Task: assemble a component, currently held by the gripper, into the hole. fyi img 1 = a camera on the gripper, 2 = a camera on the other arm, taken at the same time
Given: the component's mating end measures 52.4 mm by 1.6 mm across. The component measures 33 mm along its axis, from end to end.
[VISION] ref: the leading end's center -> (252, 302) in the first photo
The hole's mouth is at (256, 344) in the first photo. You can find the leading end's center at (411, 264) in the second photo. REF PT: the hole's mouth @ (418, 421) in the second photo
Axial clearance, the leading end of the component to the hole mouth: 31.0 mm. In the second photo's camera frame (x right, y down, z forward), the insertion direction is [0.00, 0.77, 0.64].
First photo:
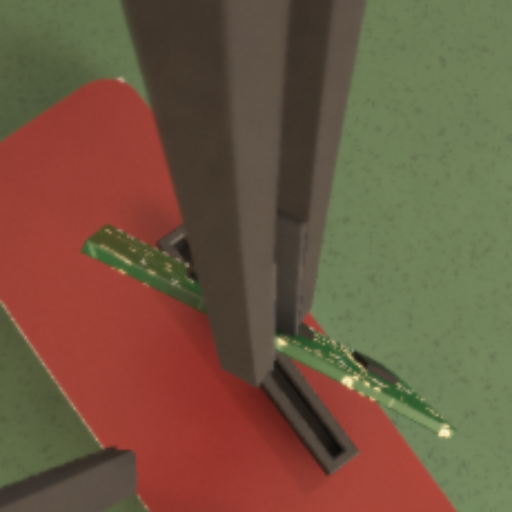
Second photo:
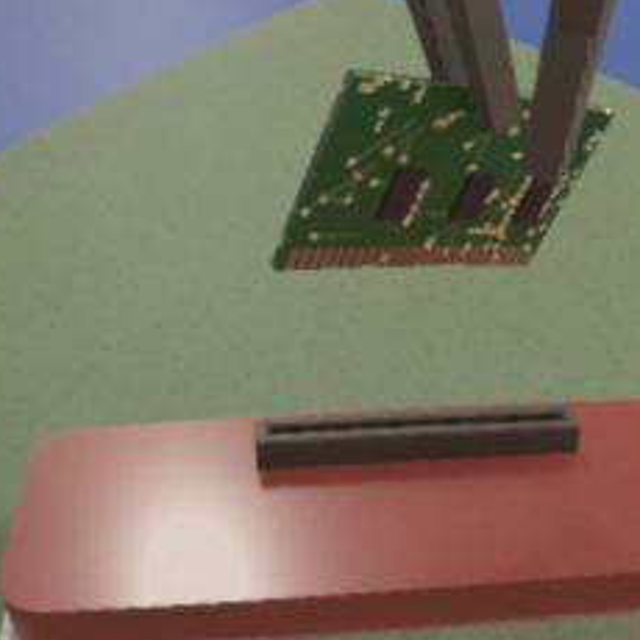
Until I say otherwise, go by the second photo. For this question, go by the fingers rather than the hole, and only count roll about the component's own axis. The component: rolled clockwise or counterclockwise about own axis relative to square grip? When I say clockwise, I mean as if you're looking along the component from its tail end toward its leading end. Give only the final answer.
counterclockwise
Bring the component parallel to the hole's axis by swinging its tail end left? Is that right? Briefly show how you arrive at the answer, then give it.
Leading end at (411, 264)
20 mm back along its center line: (462, 161)
If it were straight, that would be at (414, 146)
The difference has a component of 47.9 px right
At about 6.66 px/mm, that's 47.9 / 6.66 = 7.2 mm
Its tail end leans asin(7.2 / 20) = 21° that way, so its leading end points left
Answer: yes
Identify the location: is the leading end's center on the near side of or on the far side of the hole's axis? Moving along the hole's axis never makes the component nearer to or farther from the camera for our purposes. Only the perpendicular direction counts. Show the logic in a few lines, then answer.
Leading end at (411, 264), hole at (418, 421)
Gap along the axis ≈ 31.0 mm
Pushed straight in, it lands at (405, 424)
Its miss has a component of 3.8 px to the near side
Scale that way ≈ 3.11 px/mm
Offset = 3.8 / 3.11 = 1.2 mm
Answer: near side
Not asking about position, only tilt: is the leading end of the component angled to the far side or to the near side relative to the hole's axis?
far side
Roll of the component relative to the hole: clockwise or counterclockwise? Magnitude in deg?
27° counterclockwise
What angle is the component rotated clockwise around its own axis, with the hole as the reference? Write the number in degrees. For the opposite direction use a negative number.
-27
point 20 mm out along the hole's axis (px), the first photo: (262, 325)
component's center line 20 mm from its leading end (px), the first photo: (267, 325)
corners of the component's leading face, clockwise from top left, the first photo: (110, 225), (388, 368), (383, 377), (106, 234)
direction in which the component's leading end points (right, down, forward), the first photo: [-0.12, -0.30, 0.95]
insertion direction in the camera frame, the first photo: [-0.06, 0.08, 1.00]
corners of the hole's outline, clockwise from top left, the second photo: (267, 425), (561, 410), (565, 418), (268, 433)
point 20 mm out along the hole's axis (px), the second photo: (422, 321)
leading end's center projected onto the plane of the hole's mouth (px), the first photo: (246, 337)
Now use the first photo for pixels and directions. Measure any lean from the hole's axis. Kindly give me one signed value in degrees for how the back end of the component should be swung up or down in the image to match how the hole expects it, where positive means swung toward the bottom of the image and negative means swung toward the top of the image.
-22°
